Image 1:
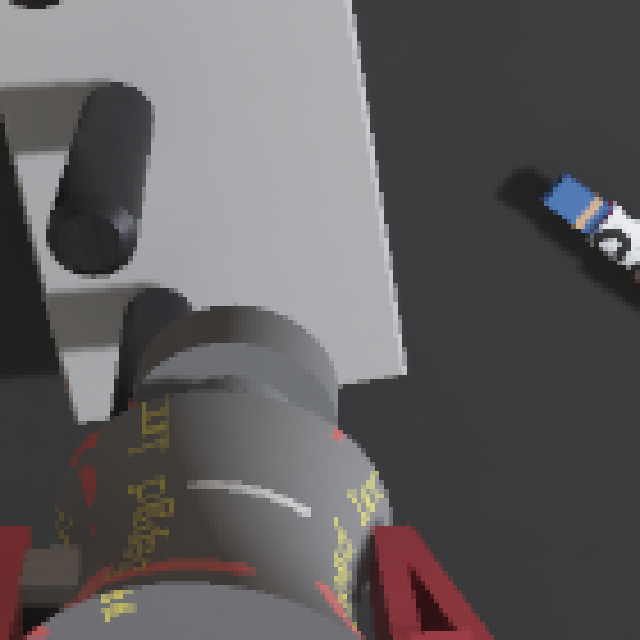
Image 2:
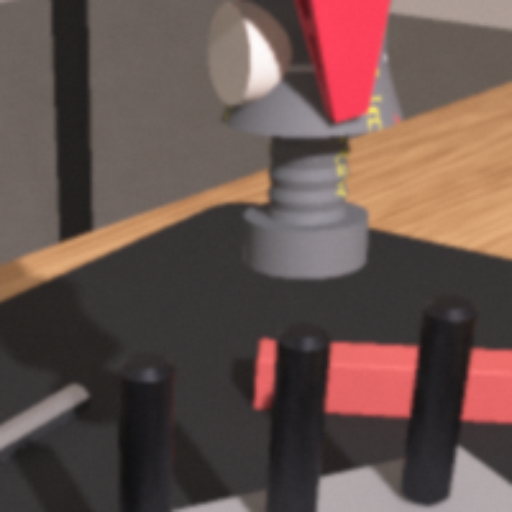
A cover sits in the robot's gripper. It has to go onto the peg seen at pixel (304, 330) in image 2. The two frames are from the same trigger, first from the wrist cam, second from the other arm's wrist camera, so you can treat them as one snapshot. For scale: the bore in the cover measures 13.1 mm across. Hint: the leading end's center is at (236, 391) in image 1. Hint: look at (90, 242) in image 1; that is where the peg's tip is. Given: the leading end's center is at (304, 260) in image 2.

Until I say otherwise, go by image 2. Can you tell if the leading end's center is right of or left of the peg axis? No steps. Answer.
Left
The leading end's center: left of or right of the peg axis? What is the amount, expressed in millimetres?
Left, 1 mm
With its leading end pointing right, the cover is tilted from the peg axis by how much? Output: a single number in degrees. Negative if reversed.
1
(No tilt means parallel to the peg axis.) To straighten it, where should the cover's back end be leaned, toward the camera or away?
It should be leaned toward the camera.
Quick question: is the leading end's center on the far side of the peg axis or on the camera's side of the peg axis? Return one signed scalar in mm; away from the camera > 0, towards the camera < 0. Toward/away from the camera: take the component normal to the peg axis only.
-21
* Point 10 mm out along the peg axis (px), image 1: (83, 275)
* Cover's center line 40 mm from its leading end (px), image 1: (213, 608)
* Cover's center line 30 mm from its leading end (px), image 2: (311, 102)
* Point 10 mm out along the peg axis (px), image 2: (307, 287)
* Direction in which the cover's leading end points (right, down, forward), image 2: [0.05, 0.88, 0.48]
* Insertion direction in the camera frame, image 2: [0.04, 0.85, 0.53]
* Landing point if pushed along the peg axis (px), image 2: (296, 370)
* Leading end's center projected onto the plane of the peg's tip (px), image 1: (234, 301)
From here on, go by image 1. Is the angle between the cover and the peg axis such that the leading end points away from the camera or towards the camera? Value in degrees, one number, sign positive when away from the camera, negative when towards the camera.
-1
